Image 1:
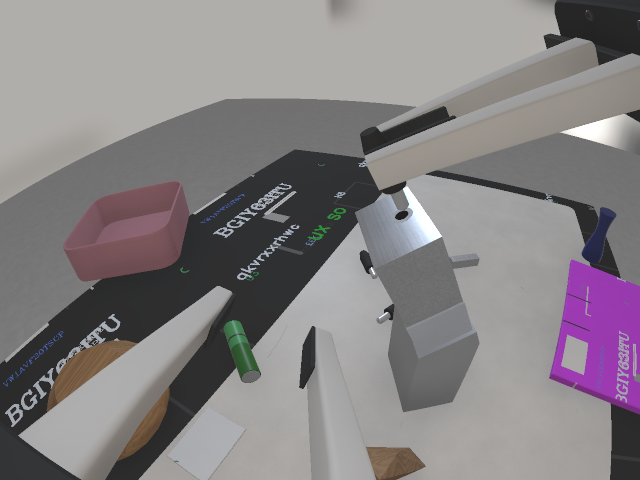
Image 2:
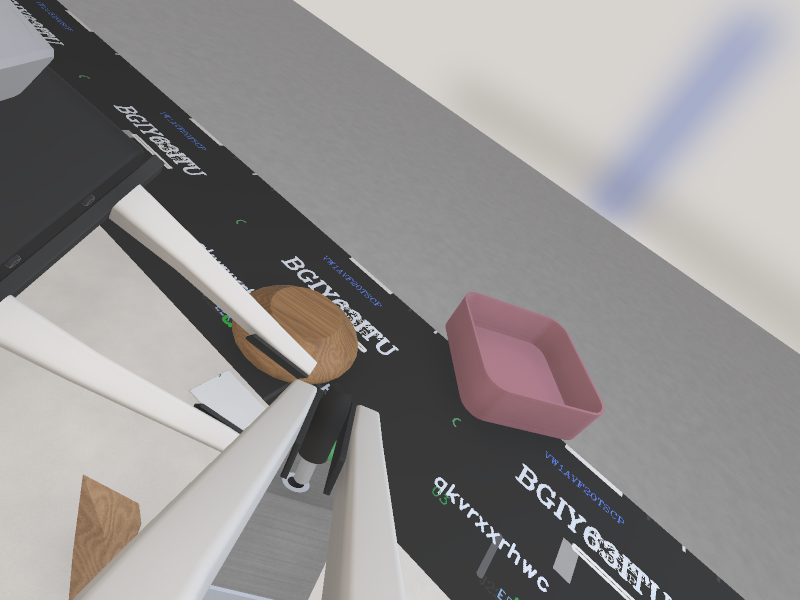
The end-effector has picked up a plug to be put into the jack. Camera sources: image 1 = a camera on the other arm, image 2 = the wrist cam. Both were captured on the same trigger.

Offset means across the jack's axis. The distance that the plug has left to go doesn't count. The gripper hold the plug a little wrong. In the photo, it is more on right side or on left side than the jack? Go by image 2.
Right side
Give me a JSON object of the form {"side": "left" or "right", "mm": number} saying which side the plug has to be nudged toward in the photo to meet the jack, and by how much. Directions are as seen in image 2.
{"side": "left", "mm": 1.2}
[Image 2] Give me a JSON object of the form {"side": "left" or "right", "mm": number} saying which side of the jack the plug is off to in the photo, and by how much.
{"side": "right", "mm": 1.2}
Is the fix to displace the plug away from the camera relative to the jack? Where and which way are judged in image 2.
Yes
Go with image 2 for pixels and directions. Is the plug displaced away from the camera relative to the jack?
No
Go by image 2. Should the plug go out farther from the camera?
Yes
